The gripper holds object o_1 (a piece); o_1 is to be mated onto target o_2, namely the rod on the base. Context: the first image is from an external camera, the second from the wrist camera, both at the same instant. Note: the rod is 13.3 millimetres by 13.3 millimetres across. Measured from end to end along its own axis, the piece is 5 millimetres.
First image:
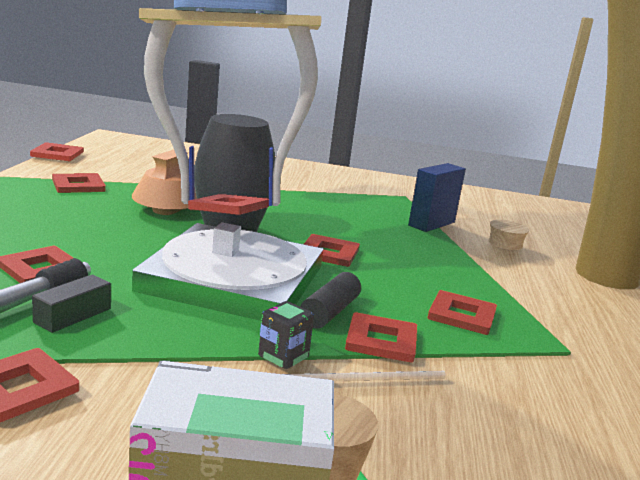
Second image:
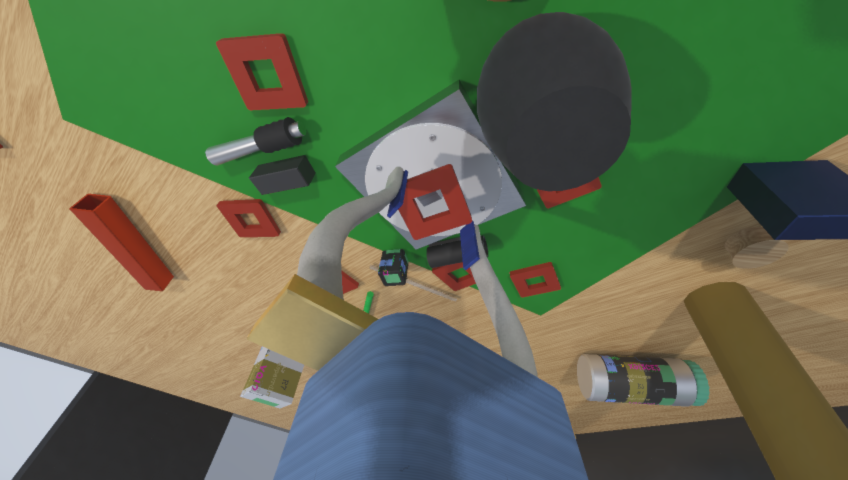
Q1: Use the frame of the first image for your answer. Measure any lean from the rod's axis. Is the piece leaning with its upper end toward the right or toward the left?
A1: Its upper end is leaning toward the left.
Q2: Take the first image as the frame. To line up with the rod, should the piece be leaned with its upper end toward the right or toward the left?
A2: Its upper end should be leaned toward the right.
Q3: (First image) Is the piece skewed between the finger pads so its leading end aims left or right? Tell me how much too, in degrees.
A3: Unclear from this view: somewhere between 17.0° left and 13.0° right. I'd look again from closer, or from another side.
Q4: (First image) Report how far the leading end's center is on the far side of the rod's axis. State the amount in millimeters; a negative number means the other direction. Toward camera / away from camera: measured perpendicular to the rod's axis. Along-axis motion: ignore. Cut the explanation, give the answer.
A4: 5.7
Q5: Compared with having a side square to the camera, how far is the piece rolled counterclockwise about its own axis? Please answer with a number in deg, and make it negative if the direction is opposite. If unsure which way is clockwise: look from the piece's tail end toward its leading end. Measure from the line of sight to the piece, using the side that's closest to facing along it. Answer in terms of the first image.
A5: -31.8
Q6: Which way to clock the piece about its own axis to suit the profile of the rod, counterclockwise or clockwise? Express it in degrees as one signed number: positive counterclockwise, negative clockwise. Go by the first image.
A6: 11.1
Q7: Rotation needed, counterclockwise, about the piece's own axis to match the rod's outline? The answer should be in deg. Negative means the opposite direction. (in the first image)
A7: 11.1
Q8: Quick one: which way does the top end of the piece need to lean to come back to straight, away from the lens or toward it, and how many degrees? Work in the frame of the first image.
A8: Toward the lens, 9.8°
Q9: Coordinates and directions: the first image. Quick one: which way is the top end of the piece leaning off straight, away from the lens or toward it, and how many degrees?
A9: Away from the lens, 9.8°
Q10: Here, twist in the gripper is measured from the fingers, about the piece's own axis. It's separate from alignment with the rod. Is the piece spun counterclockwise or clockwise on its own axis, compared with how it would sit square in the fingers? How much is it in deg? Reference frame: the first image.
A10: Clockwise, 28.2°
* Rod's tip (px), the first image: x=227, y=227
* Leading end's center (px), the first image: x=229, y=207
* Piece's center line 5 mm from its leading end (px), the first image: x=229, y=200
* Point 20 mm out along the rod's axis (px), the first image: x=229, y=197
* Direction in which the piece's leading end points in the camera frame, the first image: [-0.03, 0.98, 0.19]
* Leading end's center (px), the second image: x=431, y=202
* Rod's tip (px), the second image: x=427, y=195
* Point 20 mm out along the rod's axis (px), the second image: x=424, y=217
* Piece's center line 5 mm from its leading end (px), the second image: x=431, y=206
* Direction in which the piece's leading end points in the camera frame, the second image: [0.03, -0.59, 0.81]
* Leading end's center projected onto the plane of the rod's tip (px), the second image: x=432, y=190
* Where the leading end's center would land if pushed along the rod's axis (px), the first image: x=228, y=224
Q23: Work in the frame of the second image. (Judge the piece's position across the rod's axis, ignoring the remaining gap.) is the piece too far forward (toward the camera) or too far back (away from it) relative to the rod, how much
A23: too far forward, 4.7 mm
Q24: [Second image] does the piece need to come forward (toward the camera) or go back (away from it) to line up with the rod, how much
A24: back, 4.7 mm
